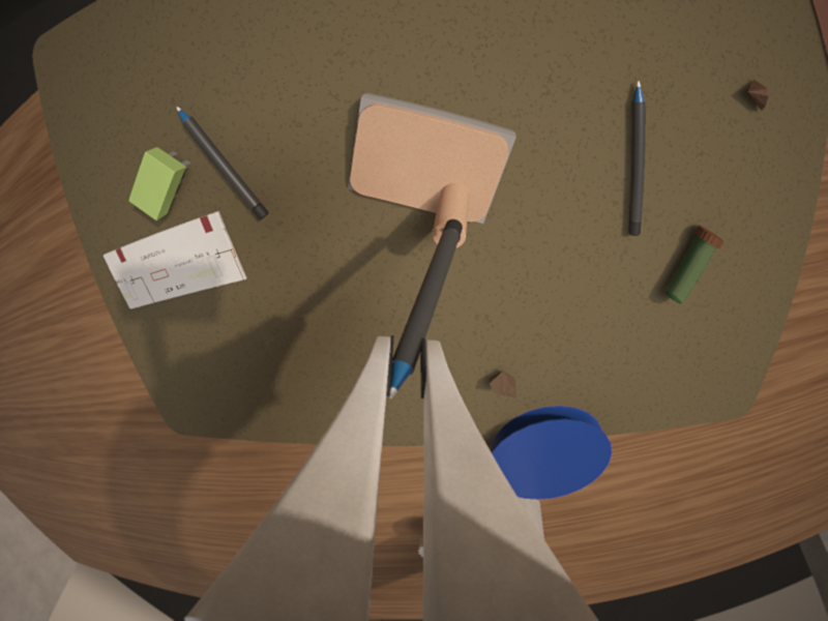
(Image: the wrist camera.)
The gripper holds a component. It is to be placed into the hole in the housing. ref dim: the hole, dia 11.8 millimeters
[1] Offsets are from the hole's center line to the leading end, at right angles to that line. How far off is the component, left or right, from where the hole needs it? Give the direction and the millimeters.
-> 1.9 mm right
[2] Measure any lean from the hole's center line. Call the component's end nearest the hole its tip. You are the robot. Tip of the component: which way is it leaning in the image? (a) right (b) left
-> a
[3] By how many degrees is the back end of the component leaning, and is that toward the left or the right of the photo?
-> 7°, toward the left.
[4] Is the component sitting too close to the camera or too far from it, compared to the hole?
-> Too close
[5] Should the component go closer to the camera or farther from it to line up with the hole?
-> Farther
